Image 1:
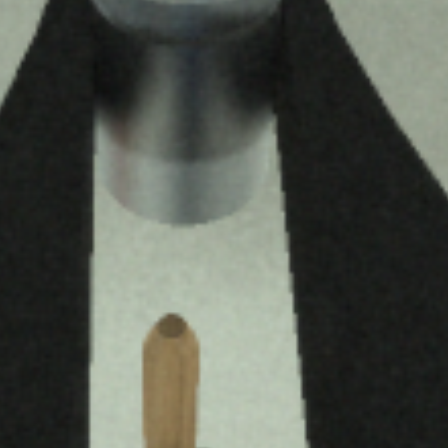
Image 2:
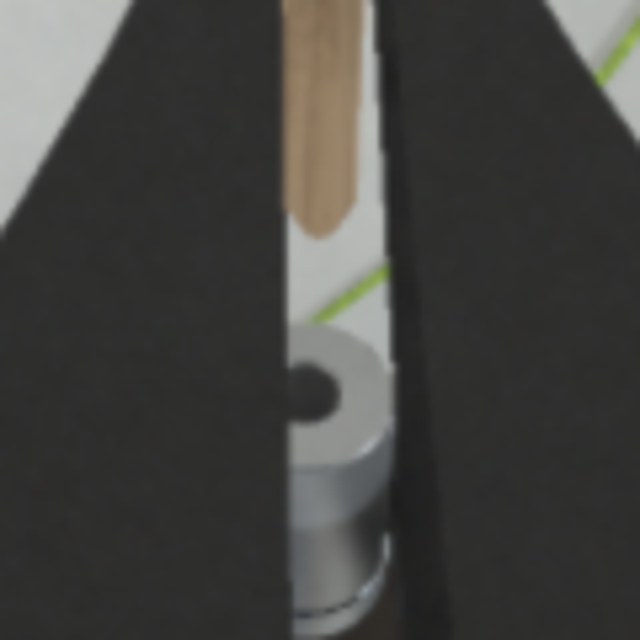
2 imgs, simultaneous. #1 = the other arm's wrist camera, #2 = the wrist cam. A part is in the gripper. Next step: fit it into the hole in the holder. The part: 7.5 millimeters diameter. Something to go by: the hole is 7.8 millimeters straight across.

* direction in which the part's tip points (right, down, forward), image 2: [0.01, 0.75, 0.66]
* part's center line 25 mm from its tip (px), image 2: [321, 38]
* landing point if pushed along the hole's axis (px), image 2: [315, 406]

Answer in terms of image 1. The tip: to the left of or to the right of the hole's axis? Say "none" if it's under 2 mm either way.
none
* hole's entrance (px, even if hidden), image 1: [182, 161]
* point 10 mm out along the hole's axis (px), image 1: [181, 216]
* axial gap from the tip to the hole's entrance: 29.6 mm

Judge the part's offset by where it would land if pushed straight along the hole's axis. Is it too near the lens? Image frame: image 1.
Yes
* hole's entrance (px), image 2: [304, 391]
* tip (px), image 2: [318, 223]
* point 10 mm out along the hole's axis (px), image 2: [305, 334]
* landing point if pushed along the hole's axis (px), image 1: [173, 174]

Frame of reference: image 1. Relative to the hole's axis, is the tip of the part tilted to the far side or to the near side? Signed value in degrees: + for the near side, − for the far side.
0
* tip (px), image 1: [171, 326]
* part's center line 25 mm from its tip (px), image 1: [170, 430]
